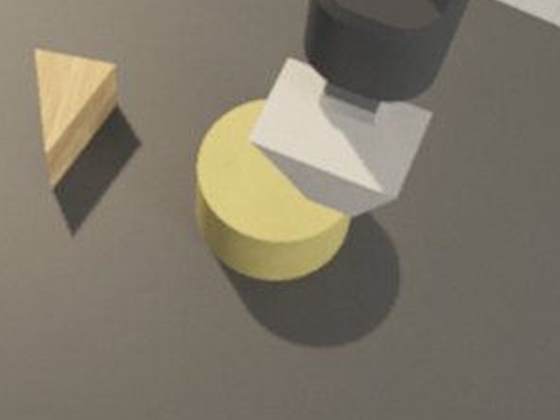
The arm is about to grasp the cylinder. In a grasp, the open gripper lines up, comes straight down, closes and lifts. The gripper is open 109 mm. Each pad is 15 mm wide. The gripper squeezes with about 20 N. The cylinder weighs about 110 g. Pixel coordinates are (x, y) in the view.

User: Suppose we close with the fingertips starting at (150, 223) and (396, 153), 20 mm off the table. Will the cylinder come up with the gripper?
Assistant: Yes.
